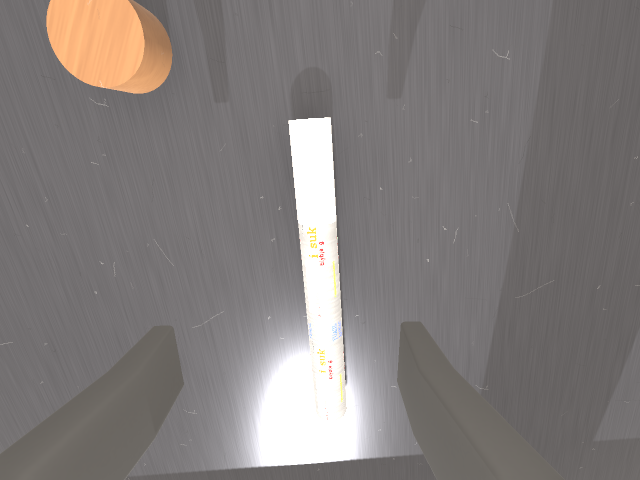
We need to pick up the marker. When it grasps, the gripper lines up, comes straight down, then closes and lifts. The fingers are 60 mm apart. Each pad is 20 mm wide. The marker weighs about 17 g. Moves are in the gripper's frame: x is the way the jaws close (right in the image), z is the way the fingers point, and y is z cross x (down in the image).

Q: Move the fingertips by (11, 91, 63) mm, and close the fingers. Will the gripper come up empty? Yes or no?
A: Yes

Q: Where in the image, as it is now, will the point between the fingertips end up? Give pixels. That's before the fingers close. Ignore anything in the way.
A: (329, 421)
